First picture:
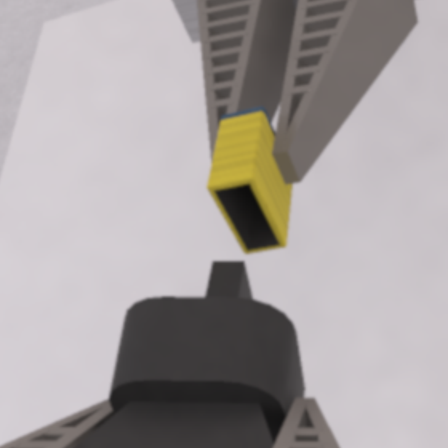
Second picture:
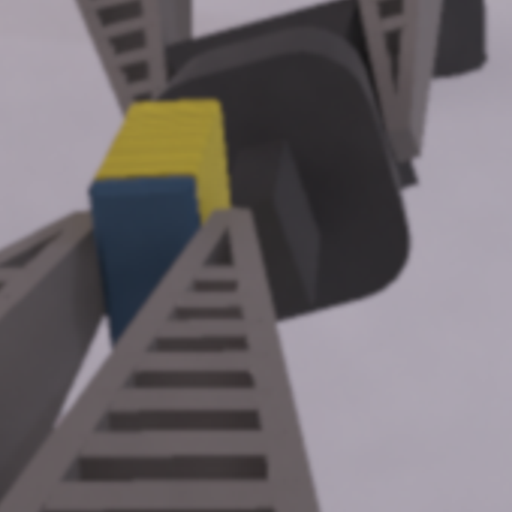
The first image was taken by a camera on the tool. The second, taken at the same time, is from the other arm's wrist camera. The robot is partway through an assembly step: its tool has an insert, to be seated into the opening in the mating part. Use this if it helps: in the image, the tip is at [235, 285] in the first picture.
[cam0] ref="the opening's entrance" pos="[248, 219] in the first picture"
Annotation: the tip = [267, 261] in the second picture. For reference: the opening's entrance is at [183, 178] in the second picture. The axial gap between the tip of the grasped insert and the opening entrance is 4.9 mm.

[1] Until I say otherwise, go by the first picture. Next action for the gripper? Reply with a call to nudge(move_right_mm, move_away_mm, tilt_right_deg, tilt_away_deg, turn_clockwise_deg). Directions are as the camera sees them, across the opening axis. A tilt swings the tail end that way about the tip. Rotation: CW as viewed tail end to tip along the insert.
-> nudge(0.7, -18.4, 1, -1, -14)
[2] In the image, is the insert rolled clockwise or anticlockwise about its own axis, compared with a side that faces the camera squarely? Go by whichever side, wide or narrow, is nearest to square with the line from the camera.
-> Anticlockwise
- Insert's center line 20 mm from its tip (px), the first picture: [224, 347]
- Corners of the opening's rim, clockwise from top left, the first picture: [213, 190], [249, 183], [280, 245], [247, 251]
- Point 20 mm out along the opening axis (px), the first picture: [239, 281]
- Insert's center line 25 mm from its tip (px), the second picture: [280, 191]
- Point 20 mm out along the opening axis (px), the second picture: [201, 126]
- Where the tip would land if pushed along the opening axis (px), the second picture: [265, 277]
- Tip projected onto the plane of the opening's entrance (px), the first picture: [237, 271]
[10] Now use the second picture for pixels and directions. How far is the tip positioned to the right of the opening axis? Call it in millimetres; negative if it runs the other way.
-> 13.7
